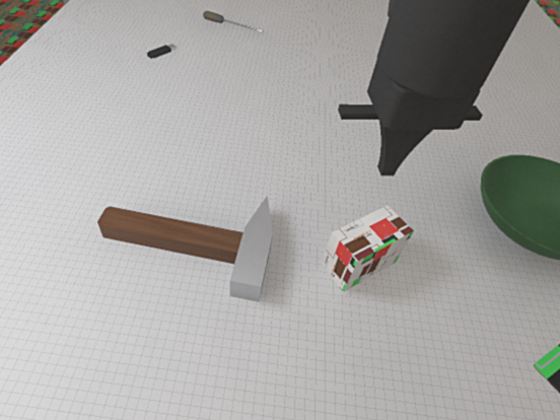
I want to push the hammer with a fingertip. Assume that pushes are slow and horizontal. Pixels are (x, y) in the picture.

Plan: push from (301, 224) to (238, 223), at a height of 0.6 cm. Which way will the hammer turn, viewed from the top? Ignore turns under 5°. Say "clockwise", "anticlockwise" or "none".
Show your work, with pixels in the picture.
In the picture, it goes mostly left.
The center of mass is at (247, 251).
The push's line passes above the center of mass.
Pushing left, above the center of mass, turns it counterclockwise.
Answer: anticlockwise
